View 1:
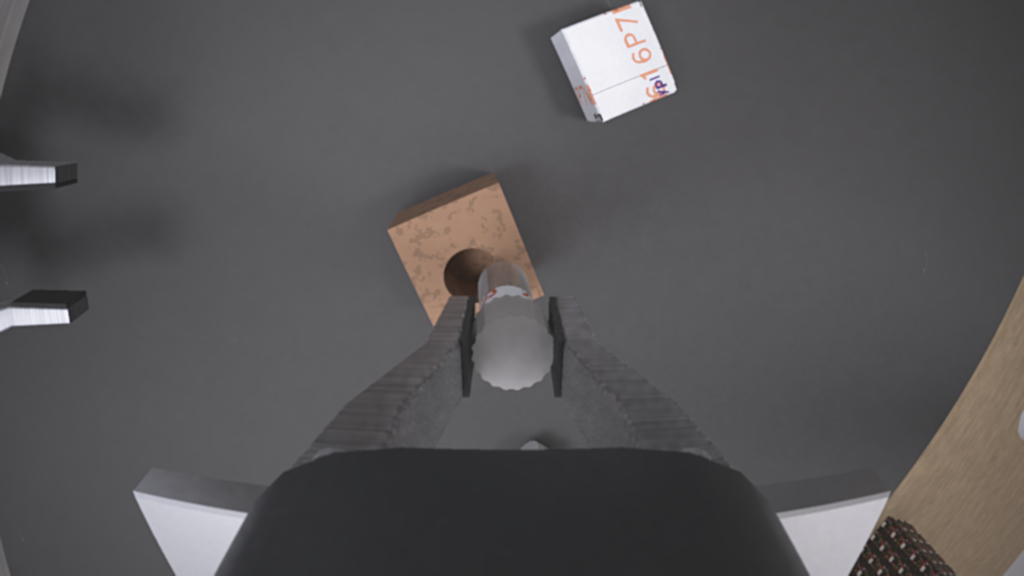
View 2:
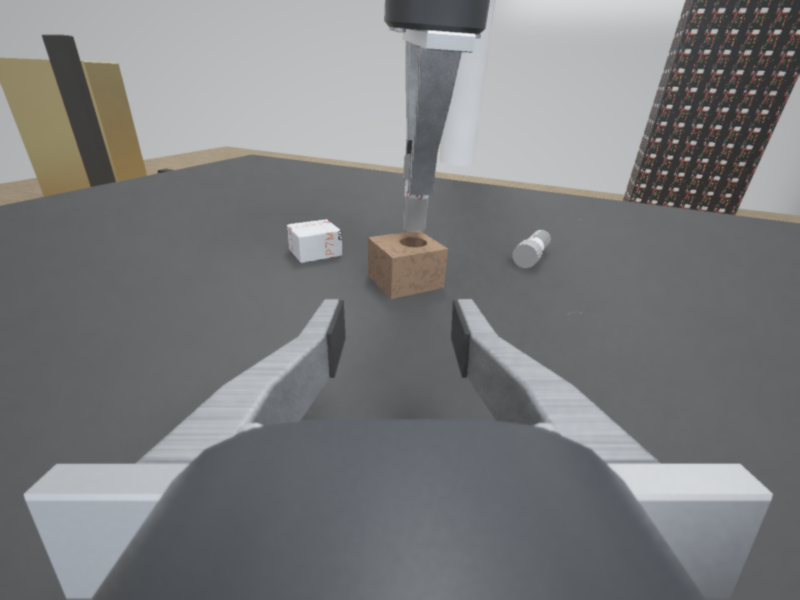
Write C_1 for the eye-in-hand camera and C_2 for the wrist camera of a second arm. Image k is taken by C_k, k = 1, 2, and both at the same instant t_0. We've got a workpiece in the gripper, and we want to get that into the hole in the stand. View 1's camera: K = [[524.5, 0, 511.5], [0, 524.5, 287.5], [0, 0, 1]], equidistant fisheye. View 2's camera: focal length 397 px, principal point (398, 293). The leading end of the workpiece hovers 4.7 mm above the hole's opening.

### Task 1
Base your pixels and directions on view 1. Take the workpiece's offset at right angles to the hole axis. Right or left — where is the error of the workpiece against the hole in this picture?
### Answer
Right

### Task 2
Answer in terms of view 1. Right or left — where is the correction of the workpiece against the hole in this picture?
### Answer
Left

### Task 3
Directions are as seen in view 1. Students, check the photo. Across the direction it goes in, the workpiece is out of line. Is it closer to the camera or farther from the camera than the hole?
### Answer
Farther

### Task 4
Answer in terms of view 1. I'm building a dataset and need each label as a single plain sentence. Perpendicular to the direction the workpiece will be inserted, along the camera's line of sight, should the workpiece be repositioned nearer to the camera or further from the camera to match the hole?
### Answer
It should be repositioned nearer to the camera.

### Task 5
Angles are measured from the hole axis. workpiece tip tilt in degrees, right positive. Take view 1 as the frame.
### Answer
2

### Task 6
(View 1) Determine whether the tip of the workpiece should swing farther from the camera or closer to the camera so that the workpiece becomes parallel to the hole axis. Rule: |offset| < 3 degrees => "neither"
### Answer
neither
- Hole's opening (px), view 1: (472, 276)
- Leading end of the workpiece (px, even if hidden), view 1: (503, 283)
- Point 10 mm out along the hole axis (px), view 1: (473, 287)
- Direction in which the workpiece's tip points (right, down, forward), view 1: [-0.07, -0.34, 0.94]
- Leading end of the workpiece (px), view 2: (413, 229)
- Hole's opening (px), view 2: (413, 242)
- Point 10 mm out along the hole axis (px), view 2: (414, 226)
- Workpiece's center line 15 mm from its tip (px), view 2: (415, 206)
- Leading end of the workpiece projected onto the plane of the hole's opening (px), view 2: (413, 237)
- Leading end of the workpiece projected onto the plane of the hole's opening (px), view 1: (501, 278)

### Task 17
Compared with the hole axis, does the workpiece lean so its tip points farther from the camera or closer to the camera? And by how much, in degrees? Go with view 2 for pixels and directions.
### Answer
2 degrees farther

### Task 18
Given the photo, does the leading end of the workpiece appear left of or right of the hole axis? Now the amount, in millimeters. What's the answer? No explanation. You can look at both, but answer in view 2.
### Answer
0.3 mm left
